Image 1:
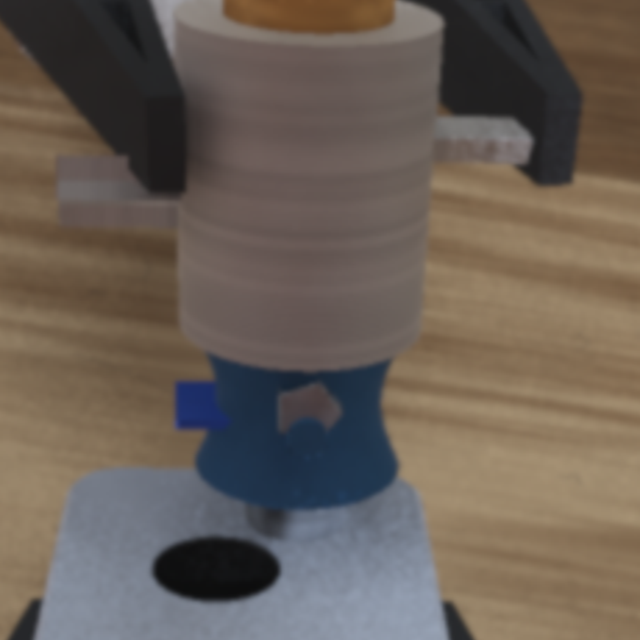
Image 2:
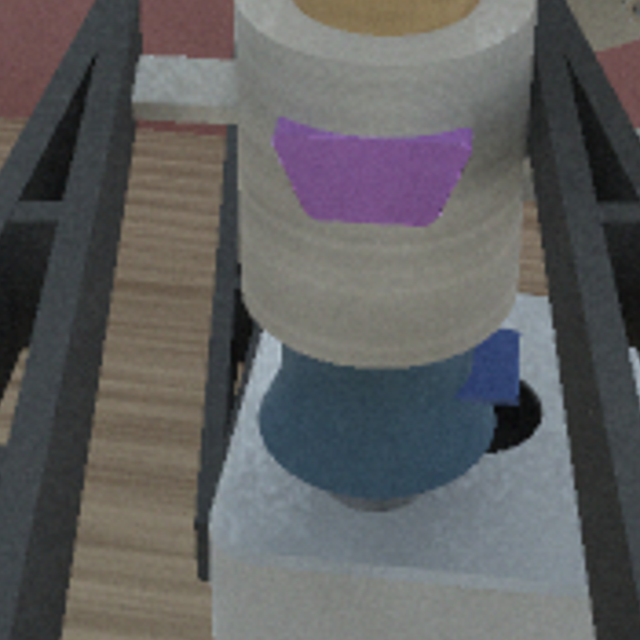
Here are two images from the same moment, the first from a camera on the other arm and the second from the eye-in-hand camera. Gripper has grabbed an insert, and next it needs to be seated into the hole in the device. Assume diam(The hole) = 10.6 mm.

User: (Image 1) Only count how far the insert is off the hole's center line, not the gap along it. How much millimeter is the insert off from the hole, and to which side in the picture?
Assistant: 6.9 mm to the right
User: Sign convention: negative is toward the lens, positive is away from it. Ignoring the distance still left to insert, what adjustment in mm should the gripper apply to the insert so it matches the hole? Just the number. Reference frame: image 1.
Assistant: -8.9
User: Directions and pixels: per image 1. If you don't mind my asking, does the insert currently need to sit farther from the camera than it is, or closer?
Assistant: closer
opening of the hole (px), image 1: (216, 568)
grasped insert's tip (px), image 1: (295, 517)
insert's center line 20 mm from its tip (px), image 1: (301, 307)
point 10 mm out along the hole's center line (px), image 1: (215, 463)
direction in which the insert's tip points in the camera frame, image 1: [-0.04, 0.83, 0.55]
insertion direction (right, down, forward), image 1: [-0.04, 0.83, 0.55]
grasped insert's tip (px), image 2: (375, 472)
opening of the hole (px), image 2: (474, 408)
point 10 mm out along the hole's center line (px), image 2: (479, 311)
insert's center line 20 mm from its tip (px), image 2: (379, 265)
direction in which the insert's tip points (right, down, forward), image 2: [-0.03, 0.86, 0.52]
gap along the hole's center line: 0.1 mm
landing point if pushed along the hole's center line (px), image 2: (375, 473)
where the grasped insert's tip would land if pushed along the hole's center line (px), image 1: (295, 519)
